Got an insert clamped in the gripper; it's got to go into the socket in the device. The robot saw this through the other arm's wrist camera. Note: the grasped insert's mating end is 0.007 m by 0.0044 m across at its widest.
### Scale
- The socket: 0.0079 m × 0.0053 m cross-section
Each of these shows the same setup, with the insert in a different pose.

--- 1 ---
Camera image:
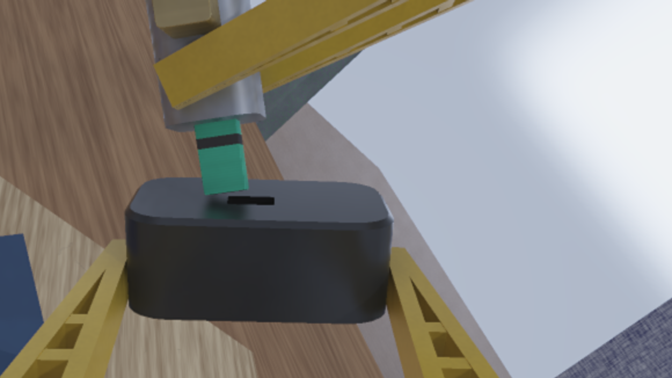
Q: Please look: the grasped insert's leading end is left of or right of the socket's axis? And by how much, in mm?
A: left, 4.0 mm
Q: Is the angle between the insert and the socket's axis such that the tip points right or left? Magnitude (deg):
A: right, 9 deg
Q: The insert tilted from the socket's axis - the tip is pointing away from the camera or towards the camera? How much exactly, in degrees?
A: towards, 16 deg
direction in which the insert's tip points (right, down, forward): [0.14, 0.98, 0.14]

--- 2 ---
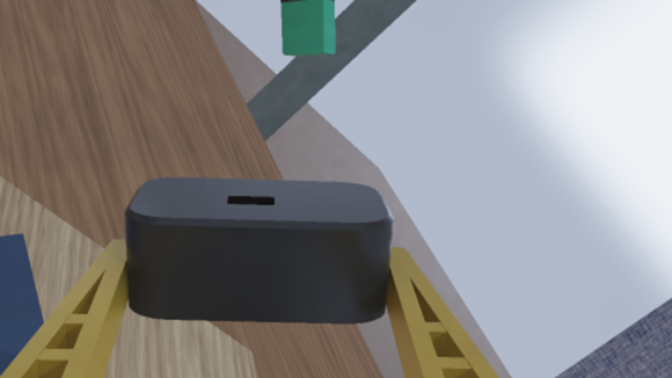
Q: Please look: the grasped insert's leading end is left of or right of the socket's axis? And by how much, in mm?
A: right, 8.5 mm
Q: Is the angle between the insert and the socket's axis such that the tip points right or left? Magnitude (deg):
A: right, 4 deg
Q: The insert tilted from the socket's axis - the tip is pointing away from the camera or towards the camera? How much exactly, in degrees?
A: towards, 9 deg
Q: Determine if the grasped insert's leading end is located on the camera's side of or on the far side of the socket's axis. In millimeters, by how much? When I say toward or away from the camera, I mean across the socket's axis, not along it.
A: camera's side, 4.2 mm
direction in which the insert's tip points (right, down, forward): [0.03, 0.97, 0.25]

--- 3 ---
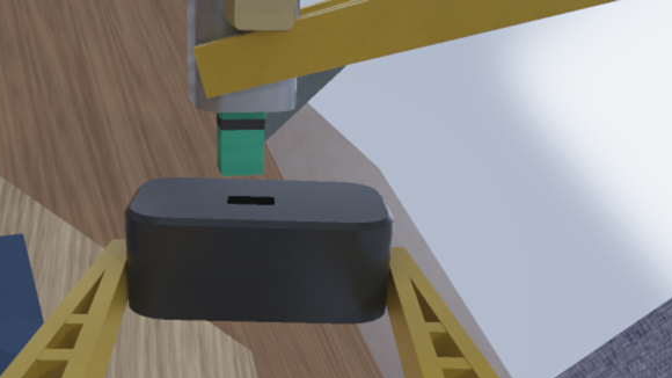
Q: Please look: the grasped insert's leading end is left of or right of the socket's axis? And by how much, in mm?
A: left, 1.9 mm
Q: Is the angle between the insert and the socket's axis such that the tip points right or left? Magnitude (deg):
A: 0 deg
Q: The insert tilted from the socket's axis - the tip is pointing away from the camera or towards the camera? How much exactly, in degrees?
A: away, 4 deg
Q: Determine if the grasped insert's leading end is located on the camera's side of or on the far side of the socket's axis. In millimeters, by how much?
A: camera's side, 1.4 mm
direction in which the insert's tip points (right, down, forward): [-0.04, 0.89, 0.45]

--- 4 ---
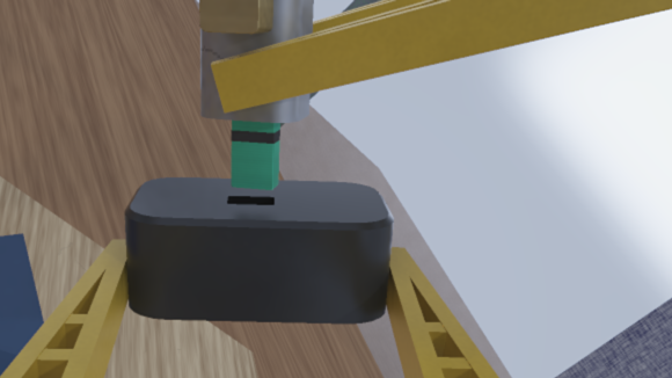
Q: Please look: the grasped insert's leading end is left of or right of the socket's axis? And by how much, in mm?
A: right, 0.6 mm
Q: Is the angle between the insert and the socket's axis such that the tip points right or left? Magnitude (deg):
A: 0 deg
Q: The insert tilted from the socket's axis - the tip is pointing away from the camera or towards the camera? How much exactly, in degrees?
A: towards, 2 deg
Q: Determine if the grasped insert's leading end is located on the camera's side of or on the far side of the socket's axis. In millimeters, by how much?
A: camera's side, 2.2 mm
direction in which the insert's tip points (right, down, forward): [-0.03, 0.93, 0.36]

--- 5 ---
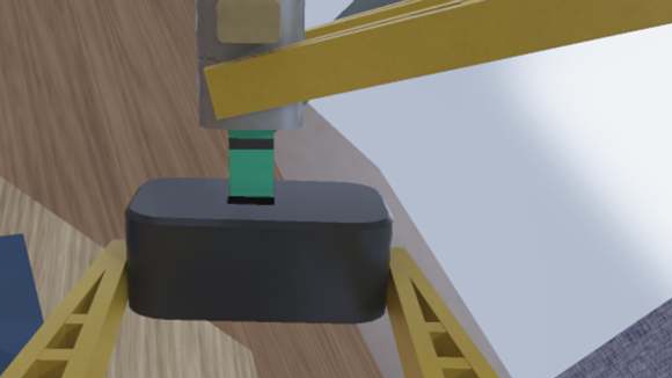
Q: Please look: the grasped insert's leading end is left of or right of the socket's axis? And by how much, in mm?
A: right, 0.1 mm
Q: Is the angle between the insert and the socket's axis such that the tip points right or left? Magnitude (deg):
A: right, 1 deg
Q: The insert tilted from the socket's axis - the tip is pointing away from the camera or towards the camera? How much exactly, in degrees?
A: 0 deg
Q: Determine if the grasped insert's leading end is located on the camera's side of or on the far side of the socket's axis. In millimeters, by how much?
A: camera's side, 5.4 mm
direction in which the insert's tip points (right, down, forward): [-0.01, 0.92, 0.40]

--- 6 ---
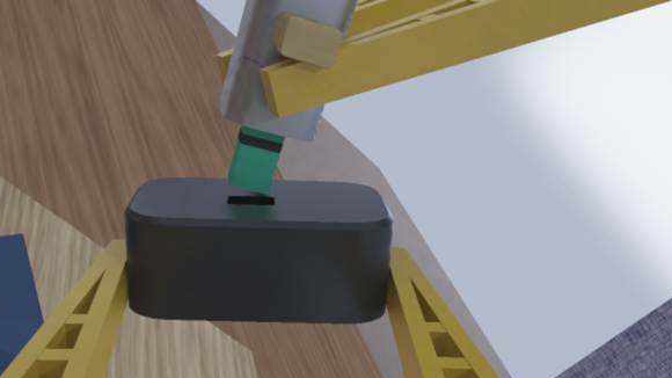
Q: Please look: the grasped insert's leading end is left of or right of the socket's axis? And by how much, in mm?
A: left, 0.7 mm
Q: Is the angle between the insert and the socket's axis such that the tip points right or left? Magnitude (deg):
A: left, 15 deg
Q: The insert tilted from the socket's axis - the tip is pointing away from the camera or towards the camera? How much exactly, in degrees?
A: away, 1 deg
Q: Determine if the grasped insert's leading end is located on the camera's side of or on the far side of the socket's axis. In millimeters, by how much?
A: far side, 5.1 mm
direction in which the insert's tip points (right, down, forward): [-0.29, 0.88, 0.38]

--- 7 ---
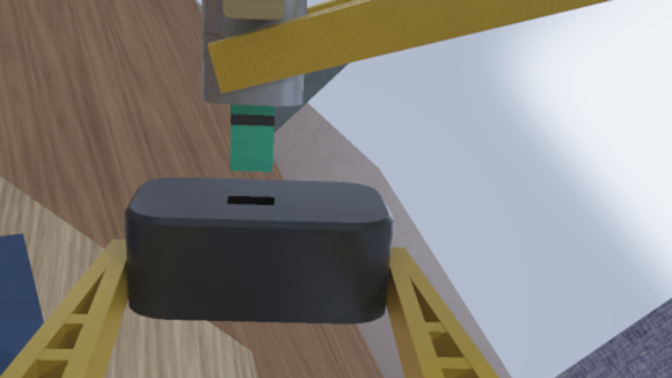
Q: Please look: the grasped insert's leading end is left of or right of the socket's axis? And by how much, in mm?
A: 0.0 mm
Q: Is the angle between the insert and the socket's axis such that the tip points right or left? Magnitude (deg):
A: 0 deg
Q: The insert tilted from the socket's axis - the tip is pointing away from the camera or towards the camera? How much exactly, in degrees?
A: 0 deg
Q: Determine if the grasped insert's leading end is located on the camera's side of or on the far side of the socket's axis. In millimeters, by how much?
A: 0.0 mm
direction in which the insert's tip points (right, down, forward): [-0.04, 0.92, 0.40]
